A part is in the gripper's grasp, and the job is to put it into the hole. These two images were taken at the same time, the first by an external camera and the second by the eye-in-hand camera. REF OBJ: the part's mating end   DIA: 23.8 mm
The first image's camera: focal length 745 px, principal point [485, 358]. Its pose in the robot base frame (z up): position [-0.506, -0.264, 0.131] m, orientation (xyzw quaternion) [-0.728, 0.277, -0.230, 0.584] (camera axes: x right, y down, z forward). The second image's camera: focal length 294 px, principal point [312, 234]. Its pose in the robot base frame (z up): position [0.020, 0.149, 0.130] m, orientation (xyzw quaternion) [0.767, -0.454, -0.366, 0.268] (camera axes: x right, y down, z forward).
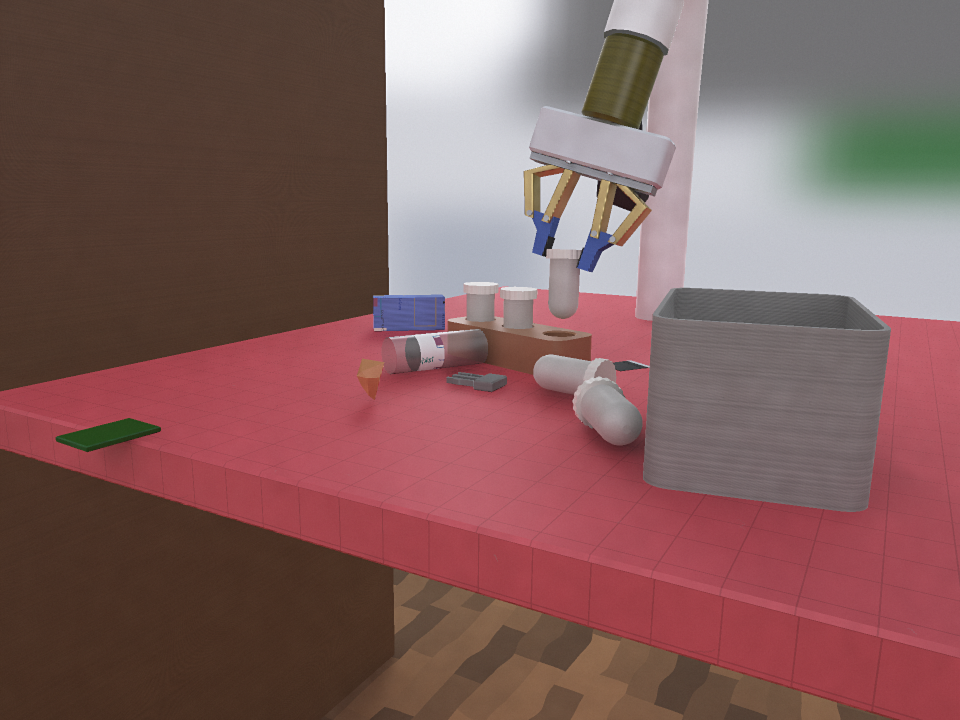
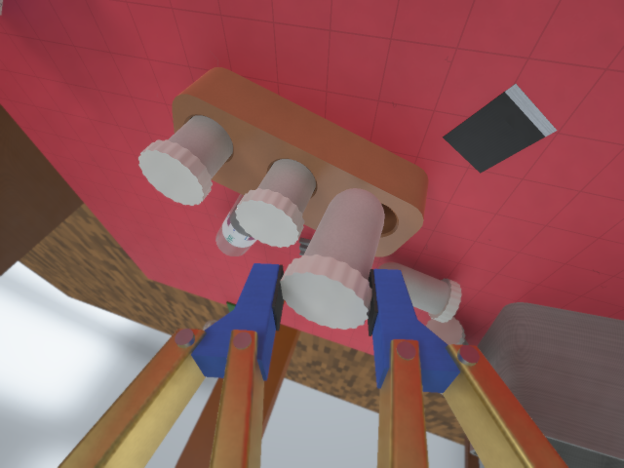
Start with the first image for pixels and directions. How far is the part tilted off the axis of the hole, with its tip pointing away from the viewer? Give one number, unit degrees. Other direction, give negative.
-5
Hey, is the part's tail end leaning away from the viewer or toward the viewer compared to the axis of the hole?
Away
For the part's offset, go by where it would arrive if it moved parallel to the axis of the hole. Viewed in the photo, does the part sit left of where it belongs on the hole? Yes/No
No
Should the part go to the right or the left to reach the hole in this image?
The left
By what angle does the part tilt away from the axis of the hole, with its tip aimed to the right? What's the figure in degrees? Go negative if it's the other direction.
0
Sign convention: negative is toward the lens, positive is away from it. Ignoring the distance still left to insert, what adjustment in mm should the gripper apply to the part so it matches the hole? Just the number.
-21
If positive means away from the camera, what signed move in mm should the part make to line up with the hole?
-21 mm
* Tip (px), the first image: [562, 318]
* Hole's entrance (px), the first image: [559, 333]
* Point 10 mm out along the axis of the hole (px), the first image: [559, 320]
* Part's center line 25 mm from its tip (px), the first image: [563, 286]
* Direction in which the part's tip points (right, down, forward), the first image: [-0.03, 0.99, 0.12]
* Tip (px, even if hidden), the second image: [361, 200]
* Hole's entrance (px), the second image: [371, 220]
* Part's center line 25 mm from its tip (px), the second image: [346, 240]
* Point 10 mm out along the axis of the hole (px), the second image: [367, 235]
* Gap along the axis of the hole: 0.008 m
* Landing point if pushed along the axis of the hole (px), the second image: [365, 187]
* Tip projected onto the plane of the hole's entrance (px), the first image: [562, 329]
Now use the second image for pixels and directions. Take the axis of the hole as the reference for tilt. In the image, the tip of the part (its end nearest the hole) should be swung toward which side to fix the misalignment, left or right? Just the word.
left
